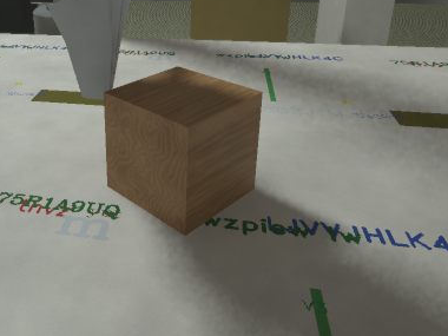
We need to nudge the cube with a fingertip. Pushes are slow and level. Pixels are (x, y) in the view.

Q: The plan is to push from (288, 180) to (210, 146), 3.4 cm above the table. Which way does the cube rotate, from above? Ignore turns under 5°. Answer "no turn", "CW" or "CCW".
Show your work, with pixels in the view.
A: In the view, it goes mostly left.
The center of mass is at (180, 141). Projected to the push's height, it's at (181, 133).
The push's line passes through the center of mass.
Pushing left, through the center of mass, slides it with almost no turn.
Answer: no turn
